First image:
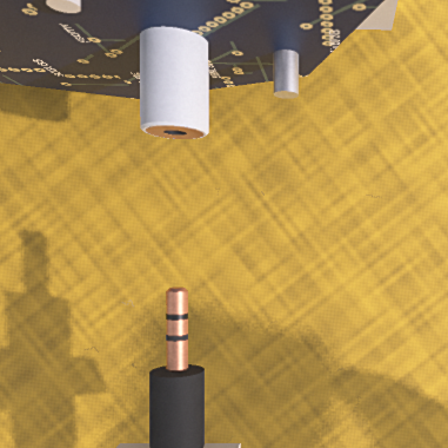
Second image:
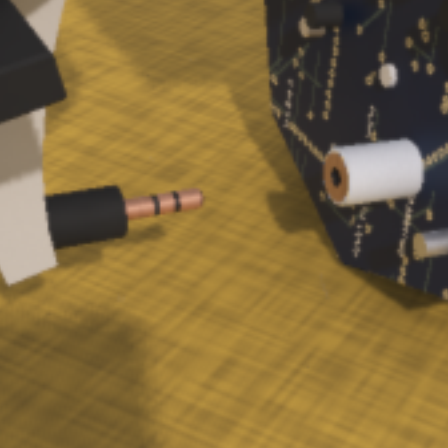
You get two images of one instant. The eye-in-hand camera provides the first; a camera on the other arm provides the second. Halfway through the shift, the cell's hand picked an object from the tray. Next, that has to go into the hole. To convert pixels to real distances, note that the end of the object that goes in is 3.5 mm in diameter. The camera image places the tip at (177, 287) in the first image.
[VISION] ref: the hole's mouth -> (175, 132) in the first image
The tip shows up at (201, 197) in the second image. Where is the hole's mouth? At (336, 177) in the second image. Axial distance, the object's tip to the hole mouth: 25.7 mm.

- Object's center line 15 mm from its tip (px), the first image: (177, 376)
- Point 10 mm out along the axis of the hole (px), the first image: (175, 193)
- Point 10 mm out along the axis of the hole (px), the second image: (285, 183)
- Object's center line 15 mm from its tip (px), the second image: (113, 212)
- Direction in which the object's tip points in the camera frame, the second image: [0.88, -0.15, 0.46]
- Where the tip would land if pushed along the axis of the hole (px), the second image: (335, 179)
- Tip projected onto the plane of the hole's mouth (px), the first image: (176, 133)

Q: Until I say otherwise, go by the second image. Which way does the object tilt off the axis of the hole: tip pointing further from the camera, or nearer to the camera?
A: Nearer

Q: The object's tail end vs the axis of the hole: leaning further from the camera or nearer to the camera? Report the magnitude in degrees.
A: 2° further

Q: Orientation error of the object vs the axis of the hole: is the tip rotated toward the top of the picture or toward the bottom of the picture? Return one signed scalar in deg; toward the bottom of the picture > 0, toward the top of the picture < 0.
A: -2

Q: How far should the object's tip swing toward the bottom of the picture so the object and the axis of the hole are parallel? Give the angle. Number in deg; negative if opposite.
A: 2

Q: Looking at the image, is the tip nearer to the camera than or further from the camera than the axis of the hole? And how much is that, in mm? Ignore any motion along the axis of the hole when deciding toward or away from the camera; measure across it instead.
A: 0.2 mm further
